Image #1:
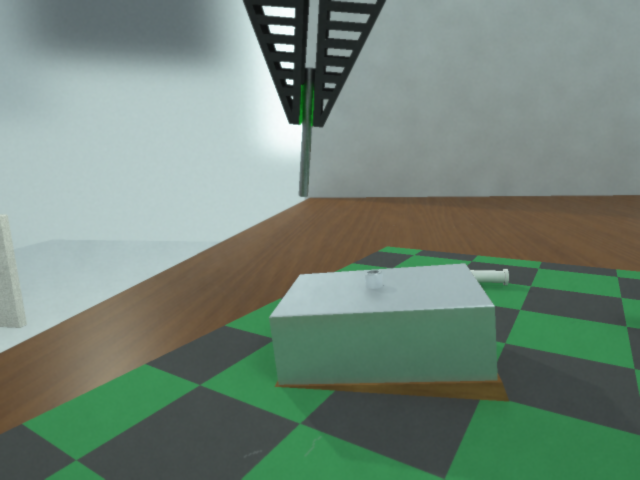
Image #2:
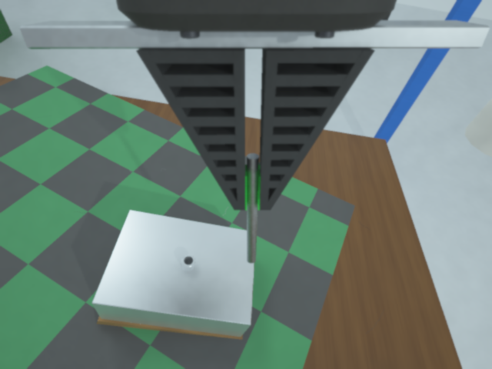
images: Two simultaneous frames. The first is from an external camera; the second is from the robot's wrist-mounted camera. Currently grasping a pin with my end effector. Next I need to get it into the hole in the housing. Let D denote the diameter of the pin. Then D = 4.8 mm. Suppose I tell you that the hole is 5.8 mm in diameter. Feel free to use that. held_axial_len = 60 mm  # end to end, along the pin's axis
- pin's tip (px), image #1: [303, 195]
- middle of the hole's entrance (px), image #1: [373, 272]
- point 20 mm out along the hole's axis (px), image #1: [369, 231]
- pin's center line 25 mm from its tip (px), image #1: [306, 146]
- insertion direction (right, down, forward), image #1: [0.11, 0.98, 0.19]
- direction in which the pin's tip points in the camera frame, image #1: [-0.07, 0.89, 0.46]
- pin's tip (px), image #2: [251, 259]
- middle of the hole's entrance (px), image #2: [188, 260]
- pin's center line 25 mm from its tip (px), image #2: [251, 223]
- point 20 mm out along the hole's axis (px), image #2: [190, 245]
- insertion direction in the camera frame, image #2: [-0.21, 0.63, 0.75]
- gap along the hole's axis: 39.2 mm
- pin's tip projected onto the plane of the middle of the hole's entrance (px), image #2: [237, 287]
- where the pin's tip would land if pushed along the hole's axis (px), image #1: [312, 269]

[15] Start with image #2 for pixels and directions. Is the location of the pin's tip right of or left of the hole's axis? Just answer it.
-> right

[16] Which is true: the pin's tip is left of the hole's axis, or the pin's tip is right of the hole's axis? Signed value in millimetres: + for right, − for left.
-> 33.7

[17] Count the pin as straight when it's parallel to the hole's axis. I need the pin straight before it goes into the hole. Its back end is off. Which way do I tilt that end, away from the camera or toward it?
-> Toward the camera.

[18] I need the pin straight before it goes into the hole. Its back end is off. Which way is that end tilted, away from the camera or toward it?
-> Away from the camera.

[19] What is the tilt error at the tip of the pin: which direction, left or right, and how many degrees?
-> Right, 14.9°

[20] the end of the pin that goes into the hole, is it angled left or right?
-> right

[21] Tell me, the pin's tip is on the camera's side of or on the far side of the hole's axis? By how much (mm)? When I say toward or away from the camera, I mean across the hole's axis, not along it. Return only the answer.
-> 7.1 mm to the camera's side

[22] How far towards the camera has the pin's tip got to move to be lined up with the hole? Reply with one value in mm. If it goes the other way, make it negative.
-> -7.1
